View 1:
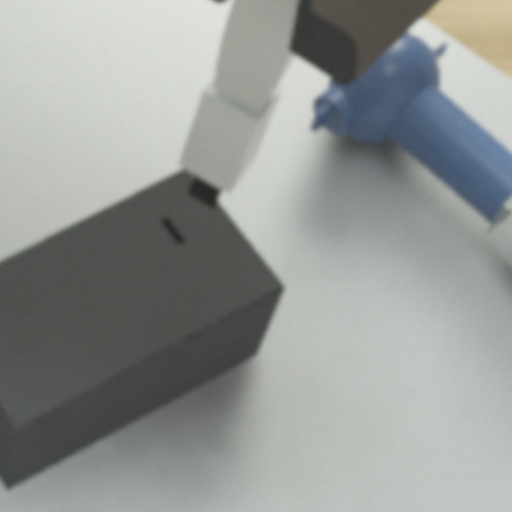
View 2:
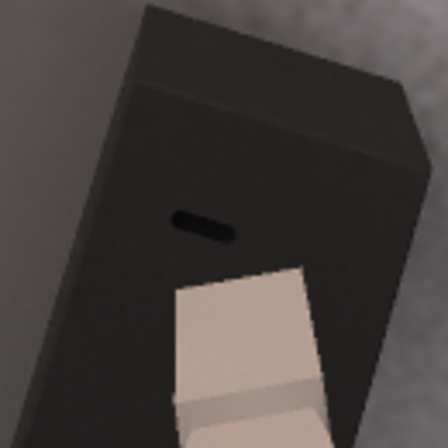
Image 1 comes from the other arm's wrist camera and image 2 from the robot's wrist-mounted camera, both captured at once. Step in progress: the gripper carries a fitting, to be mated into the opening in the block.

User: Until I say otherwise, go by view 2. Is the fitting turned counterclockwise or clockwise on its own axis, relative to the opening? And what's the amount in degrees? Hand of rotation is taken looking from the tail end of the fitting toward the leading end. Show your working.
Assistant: Across its leading end, its midline runs from x=209, y=287 to x=273, y=276
Matched to the opening, that would run from x=211, y=272 to x=272, y=291
So it's rolled about 26° counterclockwise
Answer: 26 degrees counterclockwise

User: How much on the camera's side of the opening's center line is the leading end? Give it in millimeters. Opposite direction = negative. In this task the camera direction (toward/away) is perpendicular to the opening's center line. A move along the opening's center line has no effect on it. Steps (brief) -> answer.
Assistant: View 2: leading end at x=241, y=281, opening at x=203, y=227
View 1: leading end at x=201, y=199, opening at x=172, y=231
Let g be the gap along the axis, d the offset away from view 2's camera, and s the offset to the right in view 2
s ≈ 2.8 mm
In view 2 it looks 3.5 mm out along the axis: 0.34 g + 0.94 d - 0.03 s = 3.5
In view 1 it looks 5.4 mm out along the axis: 0.51 g - 0.78 d - 0.37 s = 5.4
Solving: g = 11.9 mm, d = -0.5 mm
Answer: 0.5

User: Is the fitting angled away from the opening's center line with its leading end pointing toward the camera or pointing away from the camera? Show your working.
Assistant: If it were straight, the fitting would be seen about 21° from end-on
It's seen about 18° from end-on
Its tail end leans 21 - 18 = 3° toward the camera, so its leading end points away from the camera
Answer: Away
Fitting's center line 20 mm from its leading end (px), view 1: x=231, y=120
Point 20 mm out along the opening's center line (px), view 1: x=192, y=160
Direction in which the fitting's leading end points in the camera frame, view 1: [-0.03, 0.52, 0.85]
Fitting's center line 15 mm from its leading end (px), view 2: x=249, y=367
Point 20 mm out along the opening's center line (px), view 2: x=200, y=340
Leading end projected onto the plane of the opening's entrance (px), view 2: x=240, y=220
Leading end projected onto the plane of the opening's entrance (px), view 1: x=189, y=240

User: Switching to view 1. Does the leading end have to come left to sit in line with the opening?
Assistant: Yes

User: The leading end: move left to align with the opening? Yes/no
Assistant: Yes
